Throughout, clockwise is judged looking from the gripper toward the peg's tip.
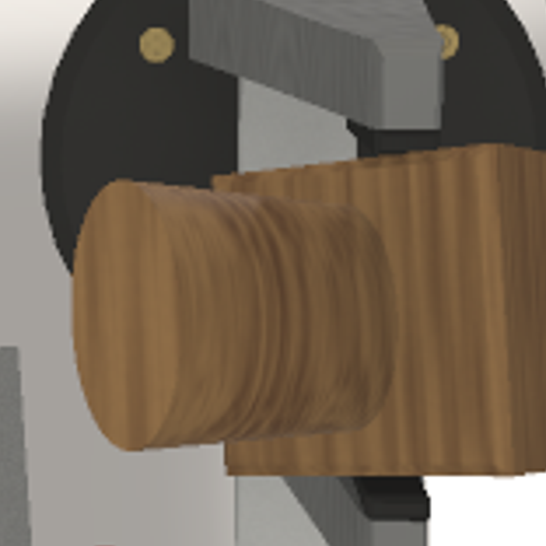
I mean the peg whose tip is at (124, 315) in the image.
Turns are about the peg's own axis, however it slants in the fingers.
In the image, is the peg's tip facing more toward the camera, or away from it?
toward

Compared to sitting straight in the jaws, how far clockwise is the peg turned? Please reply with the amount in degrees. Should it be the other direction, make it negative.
9
